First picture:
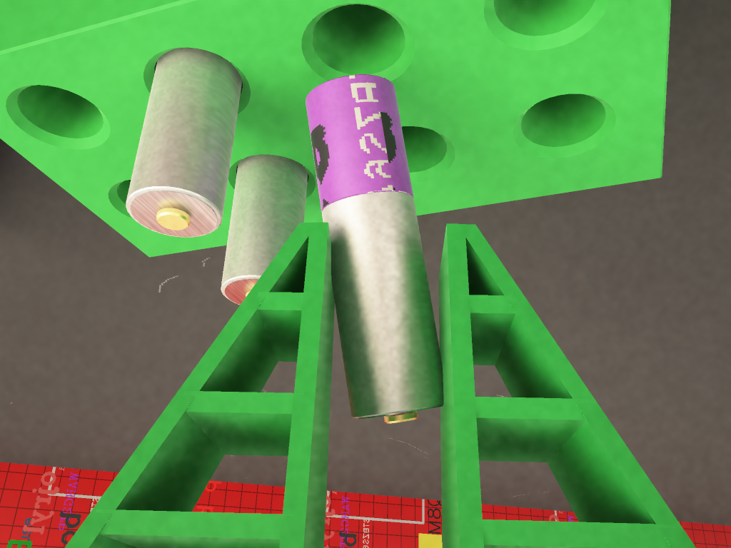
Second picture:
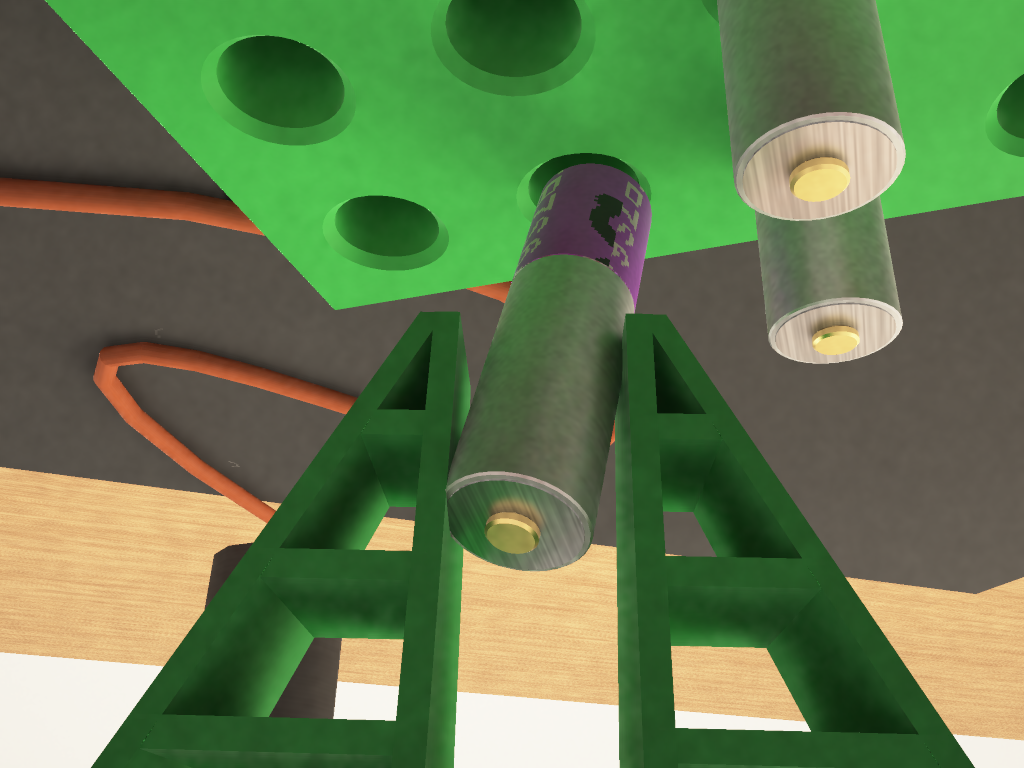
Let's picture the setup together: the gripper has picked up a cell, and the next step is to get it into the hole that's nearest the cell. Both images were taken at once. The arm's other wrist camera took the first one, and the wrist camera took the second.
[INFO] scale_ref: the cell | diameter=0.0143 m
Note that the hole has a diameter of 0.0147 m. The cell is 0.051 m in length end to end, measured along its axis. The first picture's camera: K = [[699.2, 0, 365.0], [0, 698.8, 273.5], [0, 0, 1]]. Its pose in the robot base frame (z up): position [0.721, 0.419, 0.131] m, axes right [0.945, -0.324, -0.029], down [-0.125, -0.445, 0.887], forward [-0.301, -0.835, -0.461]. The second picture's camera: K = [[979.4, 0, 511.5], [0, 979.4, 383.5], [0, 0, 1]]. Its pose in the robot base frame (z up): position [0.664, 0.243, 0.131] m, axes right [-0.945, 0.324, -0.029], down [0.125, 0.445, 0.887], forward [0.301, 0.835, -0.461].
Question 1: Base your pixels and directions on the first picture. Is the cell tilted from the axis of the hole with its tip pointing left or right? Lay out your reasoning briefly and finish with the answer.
Tip at [350, 94]
50 mm back along its center line: [400, 412]
If it were straight, that would be at [334, 400]
The difference has a component of 71.0 px right
At about 7.37 px/mm, that's 71.0 / 7.37 = 9.6 mm
Its back end leans asin(9.6 / 50) = 11° that way, so its tip points left
So: Left
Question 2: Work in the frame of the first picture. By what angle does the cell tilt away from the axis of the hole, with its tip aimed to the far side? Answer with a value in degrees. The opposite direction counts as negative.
-17
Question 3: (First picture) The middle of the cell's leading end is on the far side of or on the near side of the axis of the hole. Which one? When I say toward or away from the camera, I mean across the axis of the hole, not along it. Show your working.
The first picture: tip at [350, 94], hole at [358, 48]
The second picture: tip at [595, 211], hole at [583, 198]
Let g be the gap along the axis, d the offset away from the first picture's camera, and s the offset to the right in the first picture
s ≈ -0.9 mm
In the first picture it looks 6.9 mm out along the axis: 0.7 g + 0.71 d = 6.9
In the second picture it looks 1.7 mm out along the axis: 0.79 g - 0.61 d - 0.07 s = 1.7
Solving: g = 5.4 mm, d = 4.4 mm
So: Far side
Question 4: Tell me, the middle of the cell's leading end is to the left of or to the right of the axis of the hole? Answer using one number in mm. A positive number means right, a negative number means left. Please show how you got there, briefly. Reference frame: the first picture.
Tip at [350, 94], hole at [358, 48]
Gap along the axis ≈ 5.4 mm
Pushed straight in, it lands at [351, 68]
Its miss has a component of 5.9 px left
Scale that way ≈ 6.29 px/mm
Offset = 5.9 / 6.29 = 0.9 mm
So: -0.9
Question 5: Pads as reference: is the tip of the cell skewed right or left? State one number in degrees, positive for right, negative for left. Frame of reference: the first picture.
-10
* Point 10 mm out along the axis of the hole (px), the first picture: [355, 98]
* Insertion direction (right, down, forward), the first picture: [0.03, -0.89, 0.46]
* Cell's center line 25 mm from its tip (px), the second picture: [561, 343]
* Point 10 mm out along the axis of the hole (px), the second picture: [583, 260]
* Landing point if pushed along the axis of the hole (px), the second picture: [594, 177]
